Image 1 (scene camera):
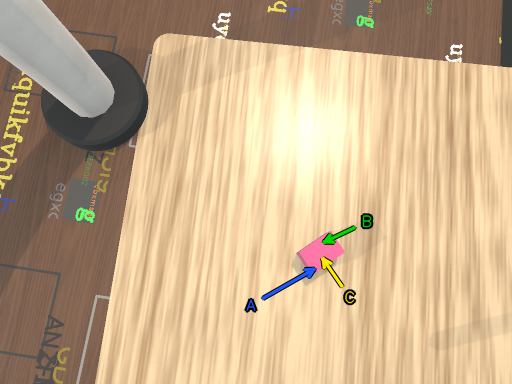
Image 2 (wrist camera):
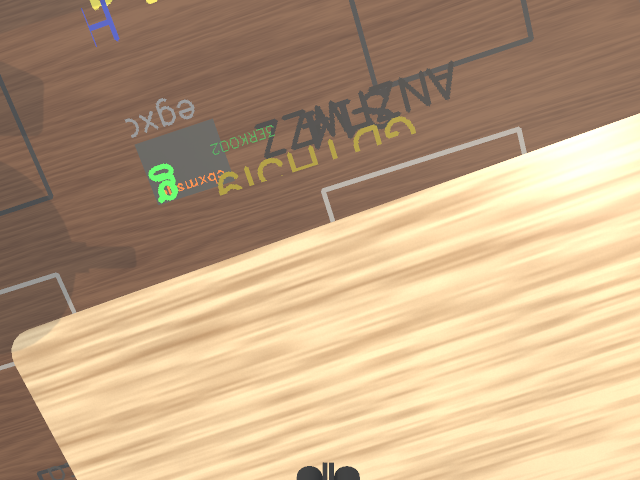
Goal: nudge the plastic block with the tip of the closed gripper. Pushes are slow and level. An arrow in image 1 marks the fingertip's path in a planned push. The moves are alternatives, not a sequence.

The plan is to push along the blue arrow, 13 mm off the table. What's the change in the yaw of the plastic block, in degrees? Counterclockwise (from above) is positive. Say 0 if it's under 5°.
16

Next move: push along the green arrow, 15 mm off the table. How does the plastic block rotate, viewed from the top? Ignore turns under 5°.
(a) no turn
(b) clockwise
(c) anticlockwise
c
